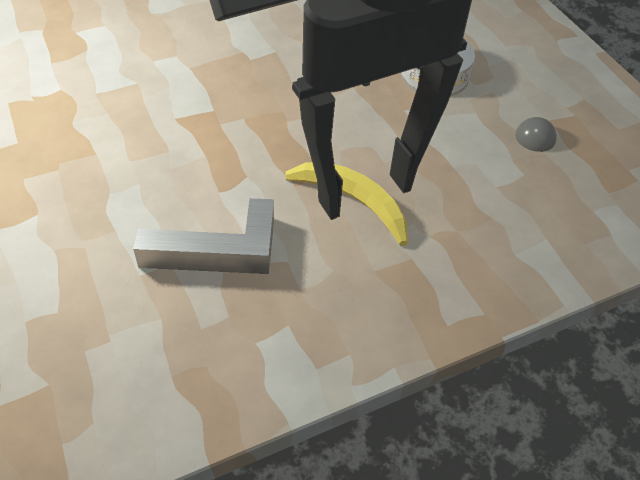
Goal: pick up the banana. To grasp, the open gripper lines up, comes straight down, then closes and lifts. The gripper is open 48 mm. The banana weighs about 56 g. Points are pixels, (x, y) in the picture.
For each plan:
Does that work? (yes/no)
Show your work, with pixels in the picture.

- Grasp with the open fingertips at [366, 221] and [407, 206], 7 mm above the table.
Way in: clear.
The fingers overlap it by 16 mm from their tips.
Width at the pads: 27 mm
Once gripped, the pads press on it about 5° from head-on.
Weight: about 56 g
Center of mass: [355, 191], 42 mm horizontally from the middle of where it's gripped
The pads can hold that.
Answer: yes
